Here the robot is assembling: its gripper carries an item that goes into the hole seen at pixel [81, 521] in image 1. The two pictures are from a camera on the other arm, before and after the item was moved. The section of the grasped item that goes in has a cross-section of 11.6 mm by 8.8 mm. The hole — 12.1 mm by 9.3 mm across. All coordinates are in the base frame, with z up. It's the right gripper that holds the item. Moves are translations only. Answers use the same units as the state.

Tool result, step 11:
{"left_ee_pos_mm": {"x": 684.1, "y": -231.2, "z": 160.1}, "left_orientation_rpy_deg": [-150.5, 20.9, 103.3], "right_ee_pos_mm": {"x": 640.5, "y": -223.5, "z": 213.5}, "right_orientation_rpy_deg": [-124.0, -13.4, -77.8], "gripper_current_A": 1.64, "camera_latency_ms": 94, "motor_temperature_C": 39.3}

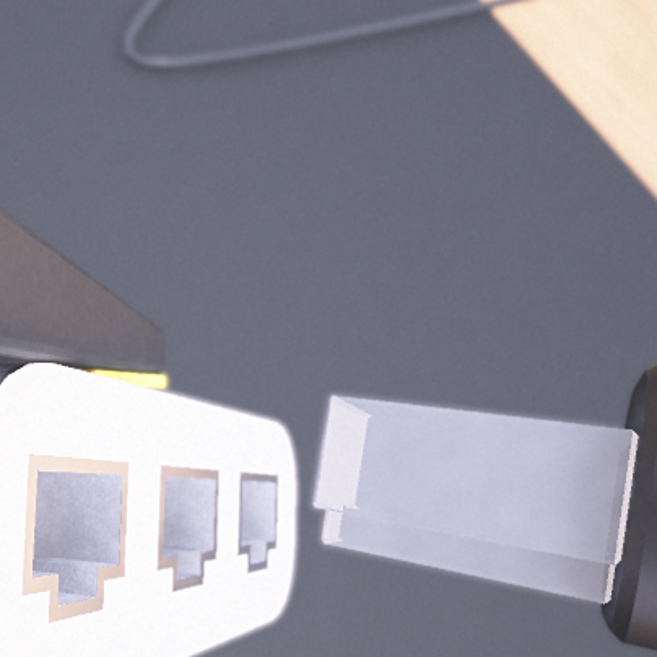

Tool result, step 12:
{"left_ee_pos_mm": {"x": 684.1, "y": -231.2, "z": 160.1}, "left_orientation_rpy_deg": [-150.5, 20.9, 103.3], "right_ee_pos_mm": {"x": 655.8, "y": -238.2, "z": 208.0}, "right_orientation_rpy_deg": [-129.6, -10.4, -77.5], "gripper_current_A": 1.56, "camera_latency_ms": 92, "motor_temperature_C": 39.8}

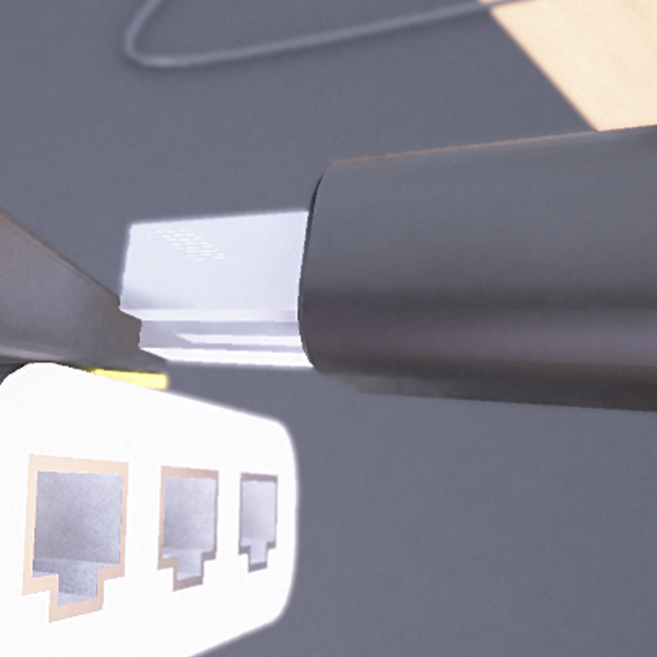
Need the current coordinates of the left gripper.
{"x": 684.1, "y": -231.2, "z": 160.1}
